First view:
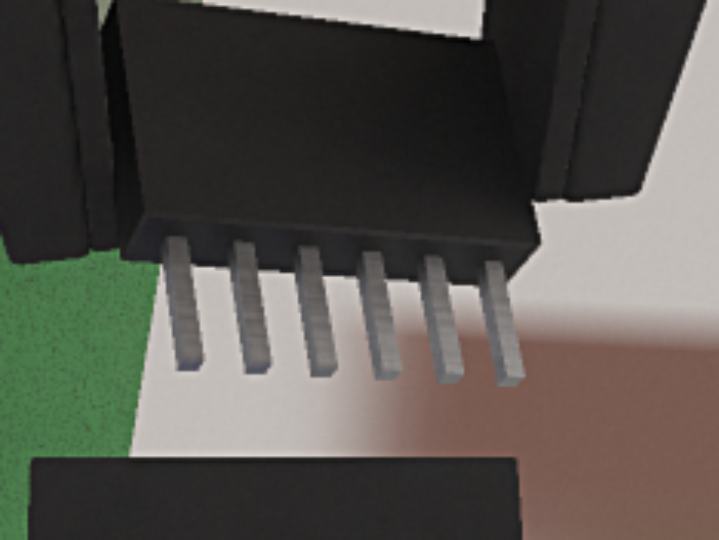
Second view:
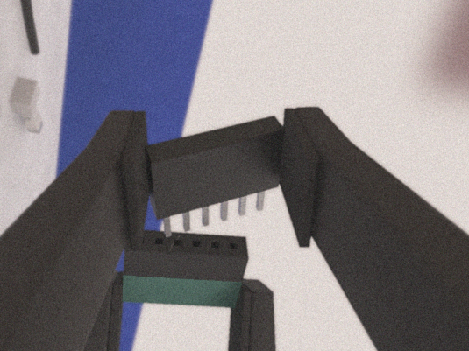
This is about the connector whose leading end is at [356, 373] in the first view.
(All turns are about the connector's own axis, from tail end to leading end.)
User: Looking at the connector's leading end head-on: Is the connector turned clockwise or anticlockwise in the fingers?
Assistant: clockwise
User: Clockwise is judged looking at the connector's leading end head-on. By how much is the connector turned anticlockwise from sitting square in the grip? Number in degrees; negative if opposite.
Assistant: -19
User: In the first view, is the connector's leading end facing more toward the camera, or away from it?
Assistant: toward
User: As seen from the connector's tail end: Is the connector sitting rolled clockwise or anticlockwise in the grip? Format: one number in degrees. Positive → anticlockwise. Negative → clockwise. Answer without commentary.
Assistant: 19
